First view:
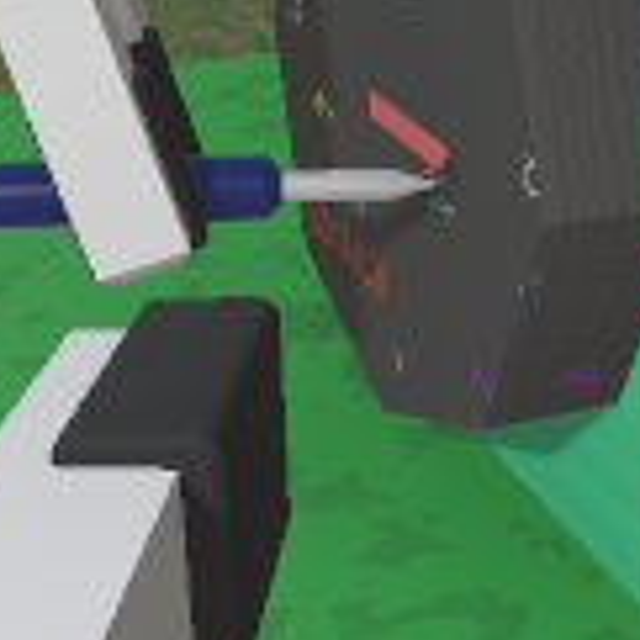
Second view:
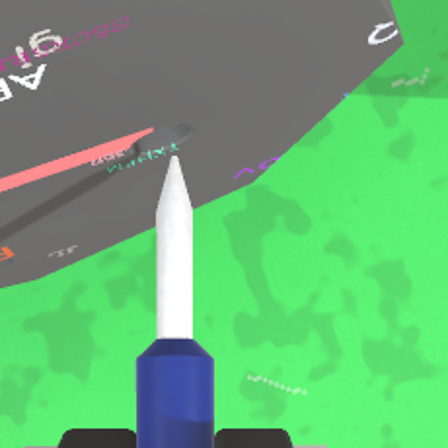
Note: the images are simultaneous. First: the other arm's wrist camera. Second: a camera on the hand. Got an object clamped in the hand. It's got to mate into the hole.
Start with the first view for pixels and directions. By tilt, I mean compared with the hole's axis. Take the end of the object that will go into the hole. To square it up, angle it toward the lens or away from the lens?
Away from the lens
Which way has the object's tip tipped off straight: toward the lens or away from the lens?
Toward the lens, by 17.0°.
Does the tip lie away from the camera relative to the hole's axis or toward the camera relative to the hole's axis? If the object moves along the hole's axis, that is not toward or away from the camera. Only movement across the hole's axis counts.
Toward
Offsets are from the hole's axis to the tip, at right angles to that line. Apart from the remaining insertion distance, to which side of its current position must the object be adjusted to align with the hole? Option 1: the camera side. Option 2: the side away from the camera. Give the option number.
2
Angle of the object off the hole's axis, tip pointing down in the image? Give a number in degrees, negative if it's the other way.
7.0
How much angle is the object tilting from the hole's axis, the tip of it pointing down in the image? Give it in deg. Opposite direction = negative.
7.0
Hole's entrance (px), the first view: (449, 185)
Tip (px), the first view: (435, 183)
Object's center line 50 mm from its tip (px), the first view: (34, 194)
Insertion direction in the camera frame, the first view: [0.90, -0.17, 0.40]
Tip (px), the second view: (174, 156)
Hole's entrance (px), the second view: (161, 140)
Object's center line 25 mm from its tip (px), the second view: (175, 398)
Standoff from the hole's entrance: 2.2 mm
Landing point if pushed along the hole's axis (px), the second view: (167, 135)
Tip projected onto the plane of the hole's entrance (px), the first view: (451, 181)
